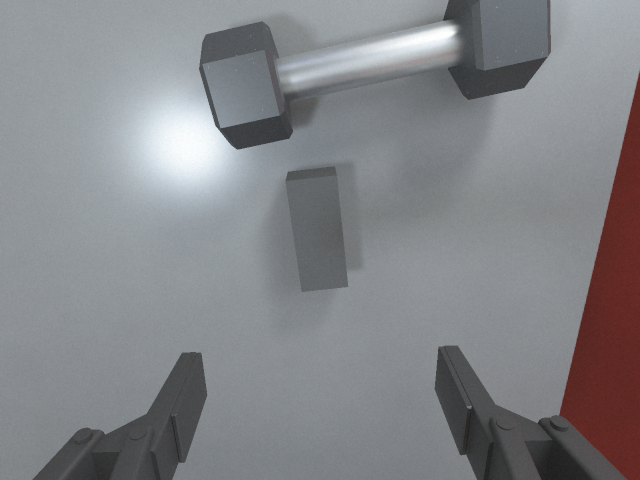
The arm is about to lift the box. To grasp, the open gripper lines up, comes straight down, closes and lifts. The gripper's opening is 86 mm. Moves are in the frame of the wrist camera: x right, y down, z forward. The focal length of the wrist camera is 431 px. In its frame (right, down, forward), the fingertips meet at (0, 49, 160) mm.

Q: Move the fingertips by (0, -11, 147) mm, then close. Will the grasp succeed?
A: No.

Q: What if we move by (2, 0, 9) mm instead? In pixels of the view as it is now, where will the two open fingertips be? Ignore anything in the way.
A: (216, 366) and (435, 361)

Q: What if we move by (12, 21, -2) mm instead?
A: (236, 433) and (470, 426)
